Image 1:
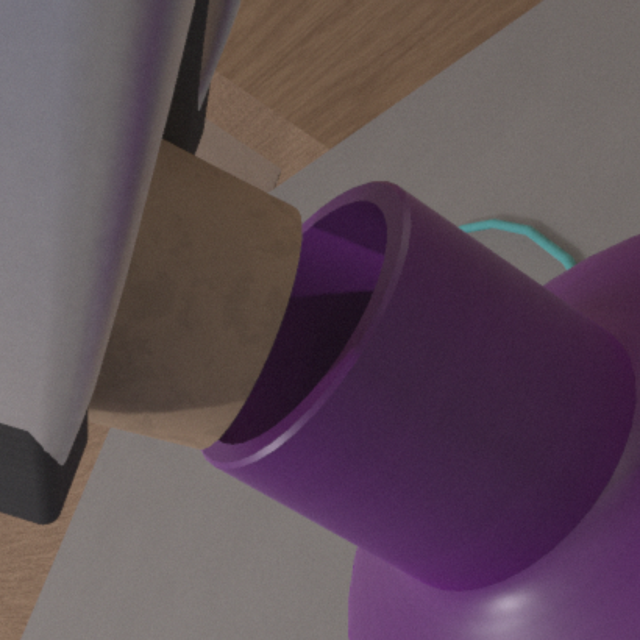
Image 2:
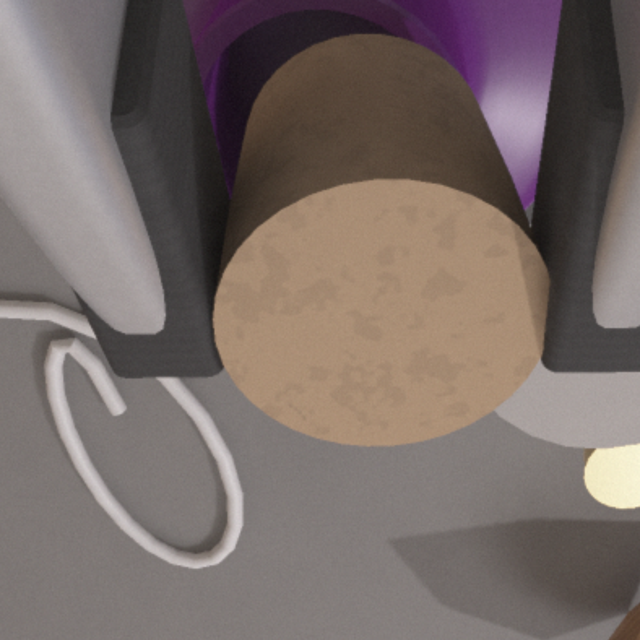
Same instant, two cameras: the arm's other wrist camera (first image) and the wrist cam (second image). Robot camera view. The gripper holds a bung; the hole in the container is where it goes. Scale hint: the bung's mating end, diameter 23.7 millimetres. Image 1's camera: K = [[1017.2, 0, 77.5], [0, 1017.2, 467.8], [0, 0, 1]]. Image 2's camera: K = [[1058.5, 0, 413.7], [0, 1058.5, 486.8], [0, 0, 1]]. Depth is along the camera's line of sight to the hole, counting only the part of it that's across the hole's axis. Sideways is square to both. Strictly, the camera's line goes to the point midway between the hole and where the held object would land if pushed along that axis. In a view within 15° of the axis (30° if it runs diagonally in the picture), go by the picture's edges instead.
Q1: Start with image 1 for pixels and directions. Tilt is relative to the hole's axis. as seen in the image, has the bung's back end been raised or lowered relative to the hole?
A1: it's been lowered.
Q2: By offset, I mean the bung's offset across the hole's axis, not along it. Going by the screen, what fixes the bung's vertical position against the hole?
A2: Bring it higher
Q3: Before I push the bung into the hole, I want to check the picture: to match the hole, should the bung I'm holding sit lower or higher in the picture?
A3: higher
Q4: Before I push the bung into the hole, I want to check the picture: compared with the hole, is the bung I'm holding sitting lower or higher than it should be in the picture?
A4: lower
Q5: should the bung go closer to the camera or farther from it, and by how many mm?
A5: farther from the camera, 3.6 mm
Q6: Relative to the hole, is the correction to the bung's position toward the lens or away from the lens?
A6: Away from the lens
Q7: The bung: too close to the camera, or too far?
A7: Too close
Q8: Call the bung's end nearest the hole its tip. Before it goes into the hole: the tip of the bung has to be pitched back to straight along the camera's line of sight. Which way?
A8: Away from the lens
